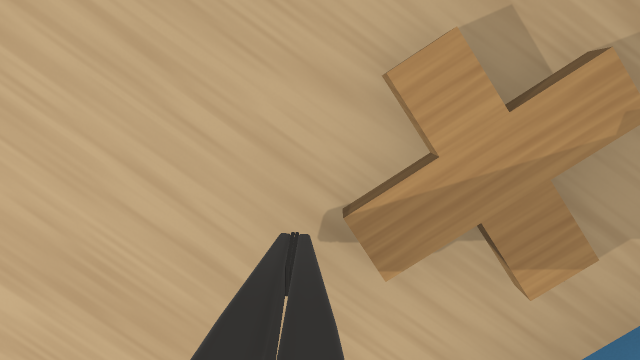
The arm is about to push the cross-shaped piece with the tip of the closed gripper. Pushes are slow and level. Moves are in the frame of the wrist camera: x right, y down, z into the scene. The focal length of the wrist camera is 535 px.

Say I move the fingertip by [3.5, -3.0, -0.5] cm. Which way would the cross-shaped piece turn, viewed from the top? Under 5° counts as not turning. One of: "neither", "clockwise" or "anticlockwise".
clockwise
